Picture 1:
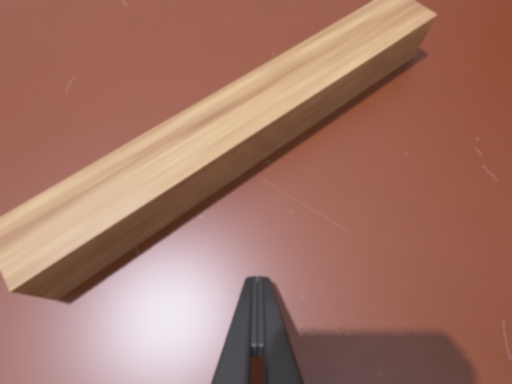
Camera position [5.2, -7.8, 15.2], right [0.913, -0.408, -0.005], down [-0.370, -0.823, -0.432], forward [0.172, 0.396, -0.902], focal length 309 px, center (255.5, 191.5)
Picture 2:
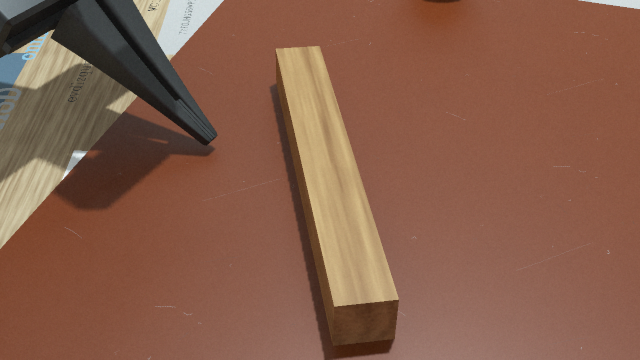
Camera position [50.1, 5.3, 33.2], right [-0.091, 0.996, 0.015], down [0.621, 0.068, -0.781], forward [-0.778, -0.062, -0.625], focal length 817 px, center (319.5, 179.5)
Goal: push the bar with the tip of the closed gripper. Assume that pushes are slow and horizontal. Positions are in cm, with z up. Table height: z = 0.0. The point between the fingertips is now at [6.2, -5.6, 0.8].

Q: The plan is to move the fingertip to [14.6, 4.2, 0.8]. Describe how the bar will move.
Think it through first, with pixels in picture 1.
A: The push goes from [257, 281] to [314, 78].
In picture 1, it goes mostly up.
The center of mass is at [251, 120]. Projected to the push's height, it's at [251, 128].
The push's line passes right of the center of mass.
Pushing up, right of the center of mass, turns it counterclockwise.
Answer: It slides, and turns counterclockwise by about 10° (seen from above).
